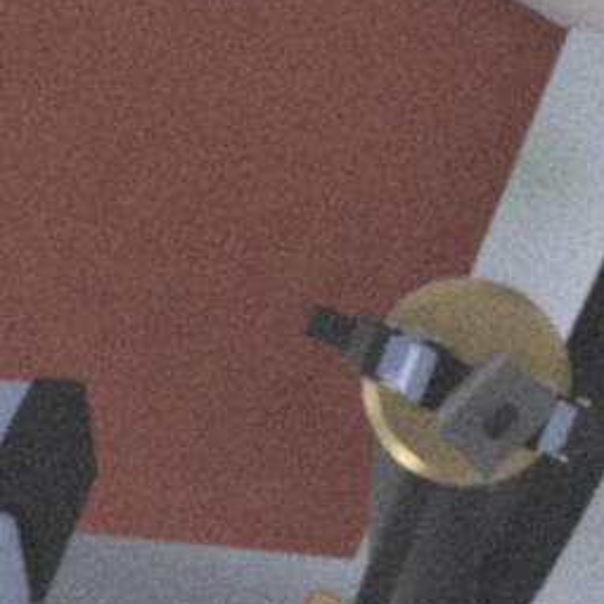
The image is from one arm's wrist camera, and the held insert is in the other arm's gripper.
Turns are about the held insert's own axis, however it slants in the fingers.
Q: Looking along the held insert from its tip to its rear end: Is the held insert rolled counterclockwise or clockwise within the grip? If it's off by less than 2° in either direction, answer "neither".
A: clockwise

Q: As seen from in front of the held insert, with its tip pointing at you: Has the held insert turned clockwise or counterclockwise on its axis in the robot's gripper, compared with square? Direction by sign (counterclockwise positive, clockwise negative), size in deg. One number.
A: -22.1

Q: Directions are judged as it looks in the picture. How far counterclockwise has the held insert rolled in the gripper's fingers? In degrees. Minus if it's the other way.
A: -22.1
